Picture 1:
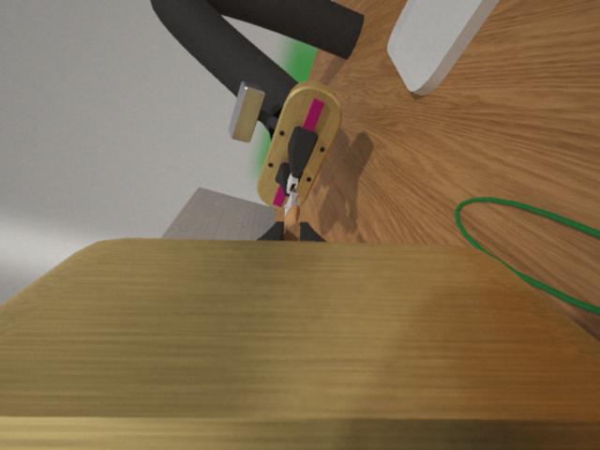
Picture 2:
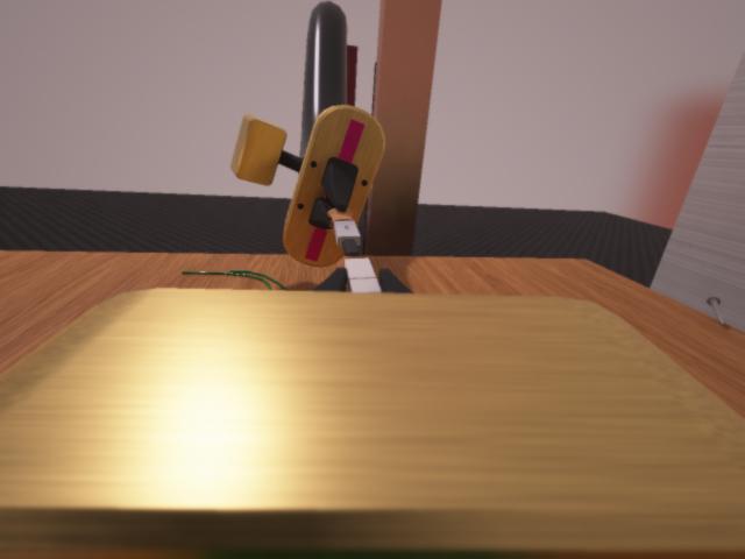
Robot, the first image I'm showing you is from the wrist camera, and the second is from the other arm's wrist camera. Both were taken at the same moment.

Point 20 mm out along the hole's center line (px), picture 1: (292, 197)
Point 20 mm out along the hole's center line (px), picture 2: (351, 247)
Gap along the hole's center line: 10.9 mm
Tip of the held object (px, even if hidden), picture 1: (292, 191)
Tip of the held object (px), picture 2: (352, 254)
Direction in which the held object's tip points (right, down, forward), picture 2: [0.17, 0.42, -0.89]
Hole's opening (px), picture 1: (292, 187)
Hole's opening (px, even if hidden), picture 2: (356, 264)
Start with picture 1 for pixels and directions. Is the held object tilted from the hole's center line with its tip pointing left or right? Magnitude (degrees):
0 deg
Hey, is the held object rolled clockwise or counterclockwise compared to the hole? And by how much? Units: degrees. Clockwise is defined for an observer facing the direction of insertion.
0 deg
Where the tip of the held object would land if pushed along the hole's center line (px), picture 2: (355, 263)
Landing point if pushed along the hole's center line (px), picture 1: (292, 187)
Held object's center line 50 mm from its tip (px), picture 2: (343, 221)
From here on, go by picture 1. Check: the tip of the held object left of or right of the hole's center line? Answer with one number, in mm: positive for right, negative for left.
0.0
